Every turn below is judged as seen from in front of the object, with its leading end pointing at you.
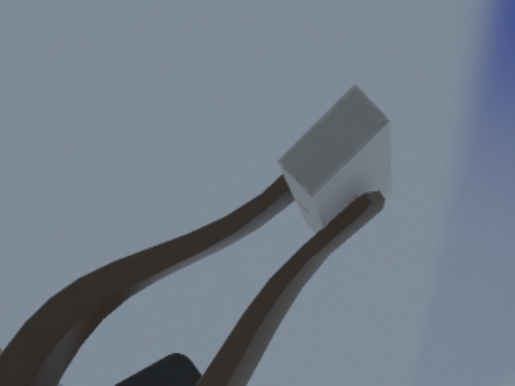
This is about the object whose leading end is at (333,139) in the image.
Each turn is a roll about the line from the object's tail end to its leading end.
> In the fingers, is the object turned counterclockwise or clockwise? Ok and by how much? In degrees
counterclockwise, 9 deg
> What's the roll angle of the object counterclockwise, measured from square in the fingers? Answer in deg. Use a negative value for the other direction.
9
